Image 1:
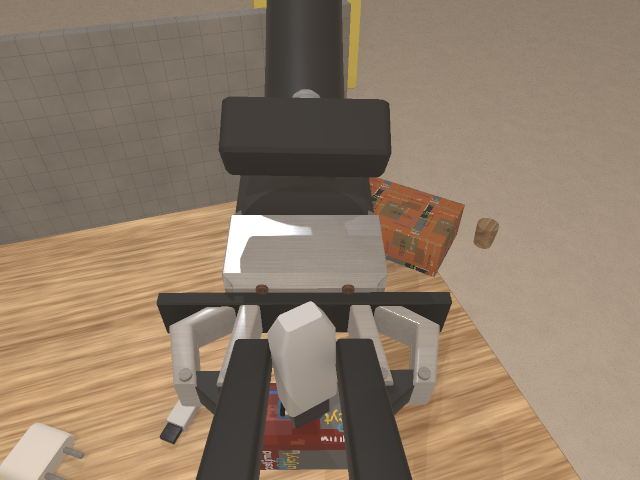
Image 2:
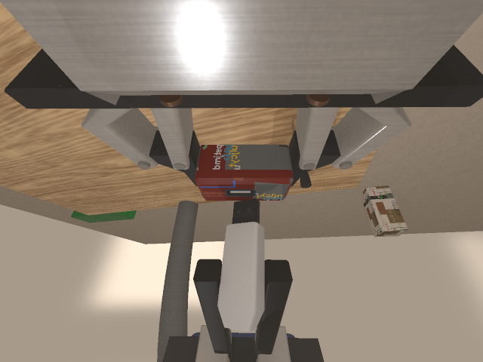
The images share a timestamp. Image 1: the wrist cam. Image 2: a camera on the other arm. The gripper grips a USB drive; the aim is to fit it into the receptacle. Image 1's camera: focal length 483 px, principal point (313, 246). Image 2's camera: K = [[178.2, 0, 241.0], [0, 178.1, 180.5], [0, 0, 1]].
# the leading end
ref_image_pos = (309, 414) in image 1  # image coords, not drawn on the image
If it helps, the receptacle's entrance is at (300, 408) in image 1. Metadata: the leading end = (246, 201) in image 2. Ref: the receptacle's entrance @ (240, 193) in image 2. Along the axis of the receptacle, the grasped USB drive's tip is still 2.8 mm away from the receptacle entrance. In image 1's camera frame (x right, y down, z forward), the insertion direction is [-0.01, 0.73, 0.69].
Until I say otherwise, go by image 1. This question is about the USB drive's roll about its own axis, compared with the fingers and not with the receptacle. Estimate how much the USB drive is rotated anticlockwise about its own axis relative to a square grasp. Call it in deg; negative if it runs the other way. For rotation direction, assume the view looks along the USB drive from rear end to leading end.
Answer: 28

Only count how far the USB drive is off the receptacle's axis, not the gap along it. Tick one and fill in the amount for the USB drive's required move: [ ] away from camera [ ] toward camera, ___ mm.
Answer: Away from camera, 3.5 mm

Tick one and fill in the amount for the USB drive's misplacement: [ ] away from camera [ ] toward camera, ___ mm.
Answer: Toward camera, 3.5 mm

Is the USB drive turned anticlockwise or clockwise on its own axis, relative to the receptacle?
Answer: anticlockwise

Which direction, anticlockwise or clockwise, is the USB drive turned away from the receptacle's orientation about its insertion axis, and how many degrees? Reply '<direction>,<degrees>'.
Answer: anticlockwise,28

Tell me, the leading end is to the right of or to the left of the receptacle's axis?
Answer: right

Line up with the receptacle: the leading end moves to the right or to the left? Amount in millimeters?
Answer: 3.0 mm left

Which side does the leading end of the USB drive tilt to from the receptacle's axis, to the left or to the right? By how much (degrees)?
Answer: 3° right

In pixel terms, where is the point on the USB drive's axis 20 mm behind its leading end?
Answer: (306, 379)

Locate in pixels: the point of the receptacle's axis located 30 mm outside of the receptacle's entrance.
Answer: (299, 354)

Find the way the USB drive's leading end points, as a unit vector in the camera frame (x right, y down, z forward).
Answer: [0.05, 0.73, 0.68]

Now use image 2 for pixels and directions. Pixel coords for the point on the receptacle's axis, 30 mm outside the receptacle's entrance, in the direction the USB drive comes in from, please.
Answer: (239, 262)

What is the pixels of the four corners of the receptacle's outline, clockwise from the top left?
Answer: (226, 190), (254, 190), (253, 195), (227, 195)

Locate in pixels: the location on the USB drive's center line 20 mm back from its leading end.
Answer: (244, 244)

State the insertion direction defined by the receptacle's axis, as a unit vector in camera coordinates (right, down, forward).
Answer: [0.01, -0.86, 0.51]

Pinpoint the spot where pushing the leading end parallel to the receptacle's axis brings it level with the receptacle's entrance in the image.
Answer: (246, 196)

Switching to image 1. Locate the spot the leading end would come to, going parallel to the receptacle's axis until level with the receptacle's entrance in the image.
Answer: (309, 419)
